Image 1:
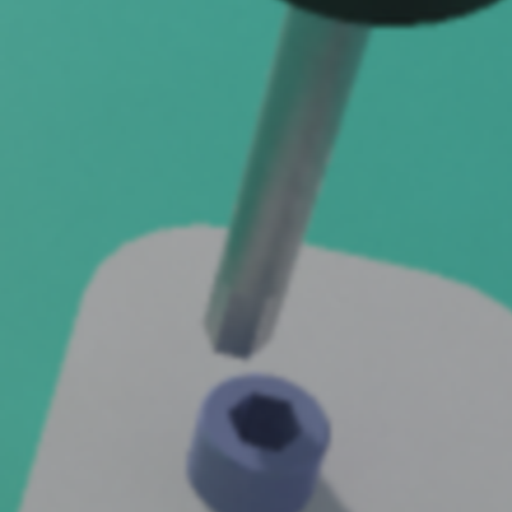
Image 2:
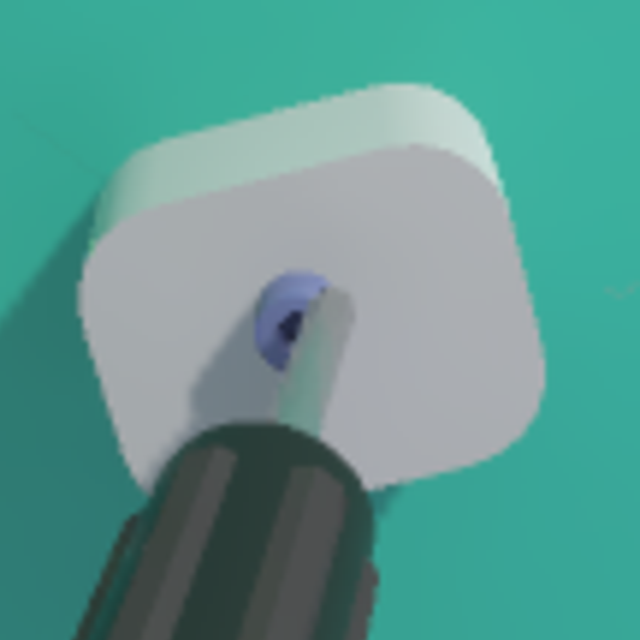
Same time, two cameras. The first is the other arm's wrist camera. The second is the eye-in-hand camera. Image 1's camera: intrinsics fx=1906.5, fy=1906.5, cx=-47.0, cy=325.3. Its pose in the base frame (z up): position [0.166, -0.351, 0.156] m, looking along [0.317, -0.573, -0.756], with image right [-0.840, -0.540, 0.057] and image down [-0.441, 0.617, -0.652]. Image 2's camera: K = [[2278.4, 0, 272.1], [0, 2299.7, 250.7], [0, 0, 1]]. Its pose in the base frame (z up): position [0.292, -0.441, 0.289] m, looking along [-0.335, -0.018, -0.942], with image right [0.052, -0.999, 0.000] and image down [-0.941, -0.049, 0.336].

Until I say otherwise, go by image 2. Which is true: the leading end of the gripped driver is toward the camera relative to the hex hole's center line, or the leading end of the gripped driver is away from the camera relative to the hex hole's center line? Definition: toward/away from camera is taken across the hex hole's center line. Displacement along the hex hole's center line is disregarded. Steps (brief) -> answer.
Image 2: leading end at (333, 306), hex hole at (300, 334)
Image 1: leading end at (236, 333), hex hole at (265, 421)
Let g be the gap along the axis, d the offset away from image 2's camera, and s the offset to the right in image 2
s ≈ 4.1 mm
In image 2 it looks -3.1 mm out along the axis: 0.37 g + 0.93 d - 0.02 s = -3.1
In image 1 it looks 6.3 mm out along the axis: 0.64 g - 0.11 d + 0.76 s = 6.3
Solving: g = 4.1 mm, d = -4.9 mm
So: toward
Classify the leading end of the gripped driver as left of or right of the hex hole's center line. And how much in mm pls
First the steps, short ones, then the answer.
Leading end at (333, 306), hex hole at (300, 334)
Gap along the axis ≈ 4.1 mm
Pushed straight in, it lands at (332, 294)
Its miss has a component of 34.3 px right
Scale that way ≈ 8.34 px/mm
Offset = 34.3 / 8.34 = 4.1 mm
So: right, 4.1 mm
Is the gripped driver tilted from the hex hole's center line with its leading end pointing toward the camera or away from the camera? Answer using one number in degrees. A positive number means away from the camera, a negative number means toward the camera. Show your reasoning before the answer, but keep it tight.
Leading end at (333, 306)
50 mm back along its center line: (264, 515)
If it were straight, that would be at (346, 492)
The difference has a component of 21.6 px away from the camera
At about 9.37 px/mm, that's 21.6 / 9.37 = 2.3 mm
Its tail end leans asin(2.3 / 50) = 3° that way, so its leading end points toward the camera
So: -3
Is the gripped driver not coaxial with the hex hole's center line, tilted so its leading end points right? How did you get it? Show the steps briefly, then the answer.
Leading end at (333, 306)
50 mm back along its center line: (264, 515)
If it were straight, that would be at (346, 492)
The difference has a component of 82.4 px left
At about 10.26 px/mm, that's 82.4 / 10.26 = 8.0 mm
Its tail end leans asin(8.0 / 50) = 9° that way, so its leading end points right
So: yes
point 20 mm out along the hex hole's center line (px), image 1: (314, 256)
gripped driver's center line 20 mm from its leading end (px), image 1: (277, 193)
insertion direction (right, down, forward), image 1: [-0.06, 0.65, 0.76]
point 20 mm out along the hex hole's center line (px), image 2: (302, 401)
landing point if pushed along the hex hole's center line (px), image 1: (227, 365)
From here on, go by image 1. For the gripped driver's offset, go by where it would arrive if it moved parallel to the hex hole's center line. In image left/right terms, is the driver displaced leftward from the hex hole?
Yes
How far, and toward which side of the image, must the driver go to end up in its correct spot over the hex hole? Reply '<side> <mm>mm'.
right 4.2mm
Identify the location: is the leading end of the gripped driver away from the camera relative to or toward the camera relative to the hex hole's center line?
away
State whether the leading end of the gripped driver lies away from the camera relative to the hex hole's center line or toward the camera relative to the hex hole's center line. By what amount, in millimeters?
away, 4.8 mm
